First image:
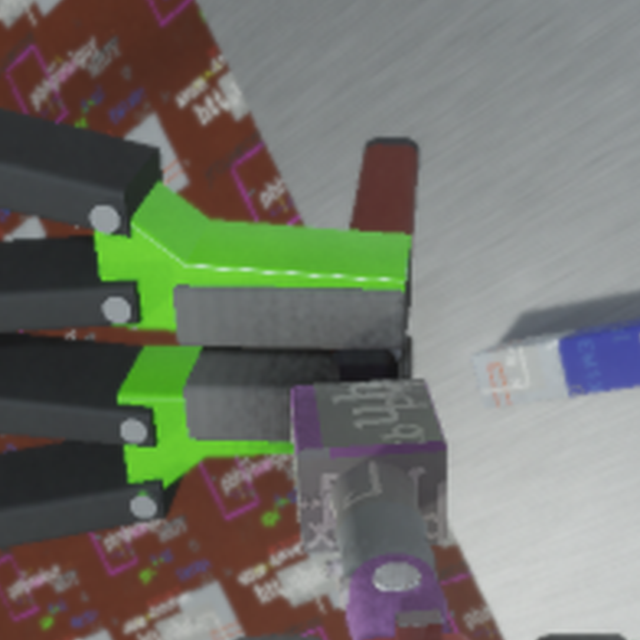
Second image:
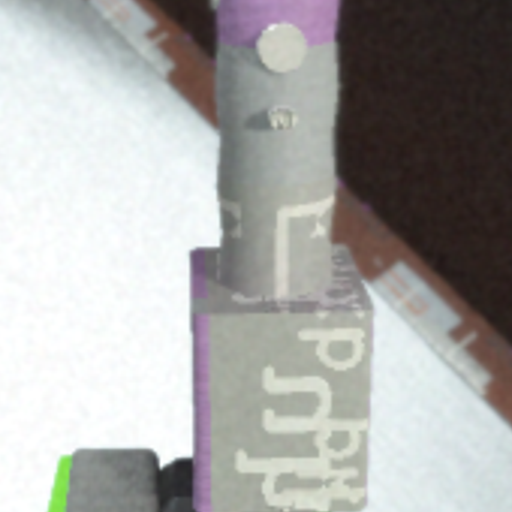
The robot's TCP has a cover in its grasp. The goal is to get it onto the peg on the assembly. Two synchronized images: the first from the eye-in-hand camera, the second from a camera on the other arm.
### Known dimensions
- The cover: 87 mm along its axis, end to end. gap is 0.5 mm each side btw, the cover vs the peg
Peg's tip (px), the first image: (363, 373)
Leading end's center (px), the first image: (360, 431)
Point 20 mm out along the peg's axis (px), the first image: (355, 431)
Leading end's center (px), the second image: (273, 465)
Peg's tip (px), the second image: (188, 476)
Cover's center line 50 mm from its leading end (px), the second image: (276, 15)
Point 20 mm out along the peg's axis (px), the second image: (189, 326)
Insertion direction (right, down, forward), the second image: [0.00, 0.87, 0.50]
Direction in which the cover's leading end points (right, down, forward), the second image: [0.02, 0.93, 0.37]
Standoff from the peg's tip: 2.0 mm
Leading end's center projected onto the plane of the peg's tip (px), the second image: (272, 479)
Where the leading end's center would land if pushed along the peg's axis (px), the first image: (361, 425)

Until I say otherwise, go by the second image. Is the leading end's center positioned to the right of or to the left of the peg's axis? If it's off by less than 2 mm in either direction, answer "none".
Right

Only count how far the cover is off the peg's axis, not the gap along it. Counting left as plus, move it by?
9.7 mm

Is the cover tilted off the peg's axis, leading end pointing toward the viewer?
Yes

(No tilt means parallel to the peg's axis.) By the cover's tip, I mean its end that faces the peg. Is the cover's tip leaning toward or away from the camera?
It's leaning toward the camera.

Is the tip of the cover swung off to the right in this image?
Yes.
